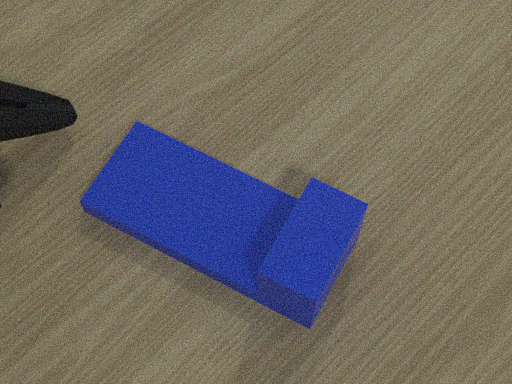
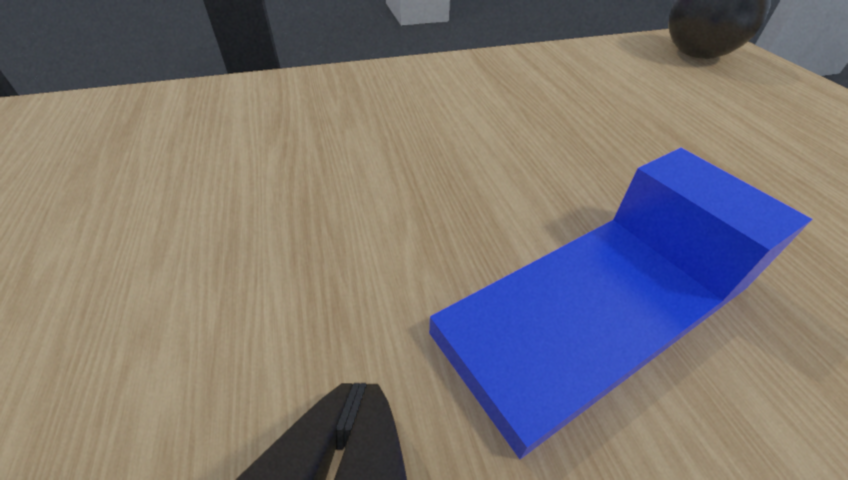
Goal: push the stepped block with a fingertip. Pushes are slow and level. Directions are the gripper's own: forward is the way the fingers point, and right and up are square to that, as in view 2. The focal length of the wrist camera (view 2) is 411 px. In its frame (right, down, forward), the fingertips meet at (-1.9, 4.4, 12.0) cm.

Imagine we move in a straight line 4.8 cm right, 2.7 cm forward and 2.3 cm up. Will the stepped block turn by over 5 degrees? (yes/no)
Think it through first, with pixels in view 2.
The push goes from (360, 391) to (510, 294).
In view 2, it goes mostly right.
The center of mass is at (636, 271). Projected to the push's height, it's at (632, 278).
The push's line passes above the center of mass.
Pushing right, above the center of mass, turns it clockwise.
Answer: yes
